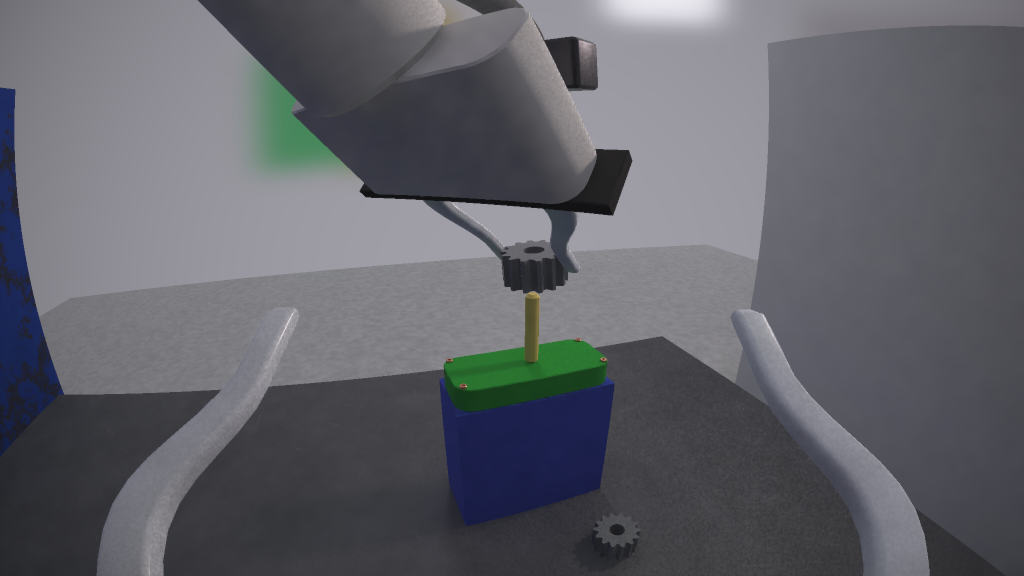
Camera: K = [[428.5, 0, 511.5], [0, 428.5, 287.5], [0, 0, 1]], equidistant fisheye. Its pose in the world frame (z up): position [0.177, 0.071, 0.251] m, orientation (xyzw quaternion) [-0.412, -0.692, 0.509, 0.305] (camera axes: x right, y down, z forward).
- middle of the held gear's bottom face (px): x=535, y=280
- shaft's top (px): x=532, y=293
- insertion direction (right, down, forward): [0.00, 0.96, 0.30]
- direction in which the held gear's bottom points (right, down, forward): [0.08, 0.91, 0.40]
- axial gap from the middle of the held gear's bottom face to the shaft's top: 24.0 mm
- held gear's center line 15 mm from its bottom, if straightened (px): x=536, y=251
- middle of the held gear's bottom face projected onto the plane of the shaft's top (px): x=534, y=323
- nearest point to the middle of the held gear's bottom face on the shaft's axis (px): x=533, y=256

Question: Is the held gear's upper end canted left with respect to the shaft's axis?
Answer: yes

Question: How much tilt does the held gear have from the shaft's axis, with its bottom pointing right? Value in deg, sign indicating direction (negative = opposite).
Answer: 4.3

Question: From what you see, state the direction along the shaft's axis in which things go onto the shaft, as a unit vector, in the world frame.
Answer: [0.00, 0.00, -1.00]

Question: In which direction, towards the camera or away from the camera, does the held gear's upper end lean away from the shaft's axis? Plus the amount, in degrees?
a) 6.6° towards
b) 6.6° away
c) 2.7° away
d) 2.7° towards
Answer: a

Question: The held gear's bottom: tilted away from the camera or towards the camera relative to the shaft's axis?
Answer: away

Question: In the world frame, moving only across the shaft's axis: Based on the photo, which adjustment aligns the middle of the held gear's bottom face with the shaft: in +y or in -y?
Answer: -y

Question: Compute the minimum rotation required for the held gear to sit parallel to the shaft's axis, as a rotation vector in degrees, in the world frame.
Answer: [-1, -8, 0]

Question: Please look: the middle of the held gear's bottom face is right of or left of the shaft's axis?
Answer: right

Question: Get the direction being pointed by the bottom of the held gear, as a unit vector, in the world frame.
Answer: [-0.14, 0.02, -0.99]

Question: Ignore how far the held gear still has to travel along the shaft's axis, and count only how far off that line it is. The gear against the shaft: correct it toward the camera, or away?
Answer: away
